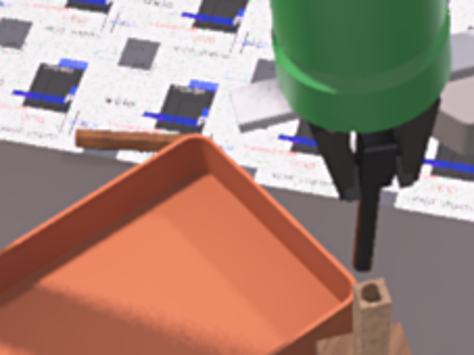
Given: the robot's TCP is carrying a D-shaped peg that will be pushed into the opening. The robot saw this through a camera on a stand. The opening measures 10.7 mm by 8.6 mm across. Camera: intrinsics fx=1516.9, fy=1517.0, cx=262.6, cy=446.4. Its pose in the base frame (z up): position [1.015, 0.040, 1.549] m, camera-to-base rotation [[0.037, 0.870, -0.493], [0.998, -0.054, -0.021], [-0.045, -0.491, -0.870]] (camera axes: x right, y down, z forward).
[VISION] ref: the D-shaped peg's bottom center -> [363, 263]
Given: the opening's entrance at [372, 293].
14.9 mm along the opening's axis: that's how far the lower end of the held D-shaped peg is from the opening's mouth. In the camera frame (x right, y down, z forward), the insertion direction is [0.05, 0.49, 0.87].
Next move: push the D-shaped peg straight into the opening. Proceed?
No. Tilt the D-shaped peg's back end 3.0° left, pivoting on its bottom. Turn it 2.3° counterclockwise, as seen from its back end. Shift the D-shaped peg 4.2 mm right and 4.8 mm towards the camera. Then guide it straight in.

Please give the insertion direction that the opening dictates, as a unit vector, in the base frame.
[0.00, 0.00, -1.00]

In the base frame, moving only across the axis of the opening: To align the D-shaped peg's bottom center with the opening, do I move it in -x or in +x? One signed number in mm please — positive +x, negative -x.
5.2
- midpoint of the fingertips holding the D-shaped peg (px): [375, 179]
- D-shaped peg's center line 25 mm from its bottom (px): [367, 227]
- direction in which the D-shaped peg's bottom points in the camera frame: [-0.01, 0.51, 0.86]
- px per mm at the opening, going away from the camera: 1.9
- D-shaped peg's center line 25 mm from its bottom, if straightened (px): [364, 228]
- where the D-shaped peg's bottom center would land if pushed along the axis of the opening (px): [362, 284]
